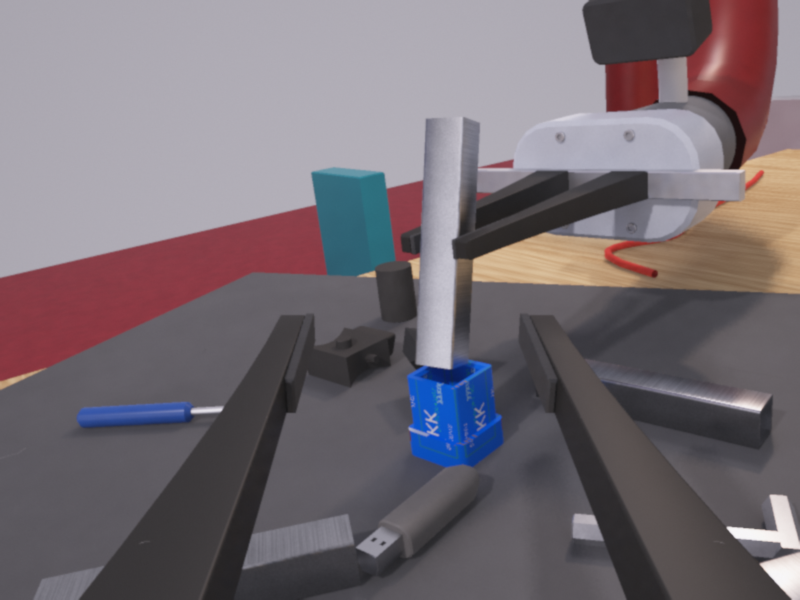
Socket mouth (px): (449, 370)
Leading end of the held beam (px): (441, 363)
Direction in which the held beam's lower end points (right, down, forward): [-0.04, 0.99, 0.10]
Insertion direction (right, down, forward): [0.12, 0.94, 0.31]
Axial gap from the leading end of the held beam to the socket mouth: 2.4 mm
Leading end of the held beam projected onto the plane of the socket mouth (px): (442, 369)
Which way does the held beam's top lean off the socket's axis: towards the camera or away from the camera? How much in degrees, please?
13 degrees away
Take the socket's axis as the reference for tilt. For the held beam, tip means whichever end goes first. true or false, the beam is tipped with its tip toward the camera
true
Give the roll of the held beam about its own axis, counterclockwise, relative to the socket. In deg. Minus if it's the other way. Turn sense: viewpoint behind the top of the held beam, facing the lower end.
14
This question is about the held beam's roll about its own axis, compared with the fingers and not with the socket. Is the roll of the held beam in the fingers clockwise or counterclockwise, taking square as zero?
Counterclockwise
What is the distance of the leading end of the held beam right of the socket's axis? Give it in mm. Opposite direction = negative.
-2.4
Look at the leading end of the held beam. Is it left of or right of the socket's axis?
Left
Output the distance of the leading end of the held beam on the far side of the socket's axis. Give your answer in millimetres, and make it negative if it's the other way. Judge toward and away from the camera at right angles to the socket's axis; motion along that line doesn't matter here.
1.9
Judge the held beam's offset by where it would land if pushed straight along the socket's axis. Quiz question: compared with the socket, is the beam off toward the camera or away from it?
Away from it
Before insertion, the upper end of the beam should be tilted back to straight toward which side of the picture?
Left
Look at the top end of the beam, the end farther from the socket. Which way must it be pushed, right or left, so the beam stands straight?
Left
